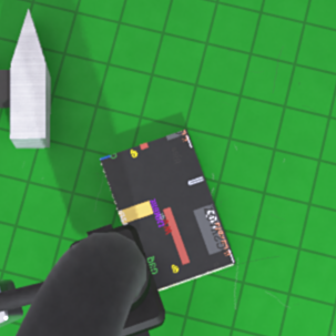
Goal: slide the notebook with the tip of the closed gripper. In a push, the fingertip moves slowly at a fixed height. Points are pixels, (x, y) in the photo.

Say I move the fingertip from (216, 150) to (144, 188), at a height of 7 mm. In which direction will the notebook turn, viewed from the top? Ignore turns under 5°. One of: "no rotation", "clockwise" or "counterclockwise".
counterclockwise
